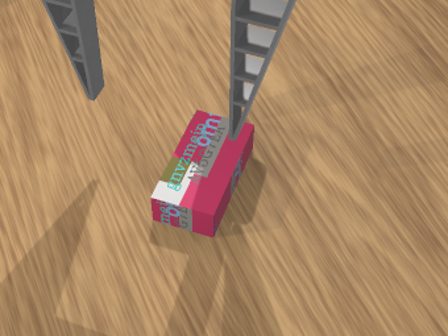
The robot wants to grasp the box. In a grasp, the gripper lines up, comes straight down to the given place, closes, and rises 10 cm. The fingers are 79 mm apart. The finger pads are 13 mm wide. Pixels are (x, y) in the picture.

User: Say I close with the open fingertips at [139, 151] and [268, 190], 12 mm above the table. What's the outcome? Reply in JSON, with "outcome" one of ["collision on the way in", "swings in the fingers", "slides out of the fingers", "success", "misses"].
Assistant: {"outcome": "success"}
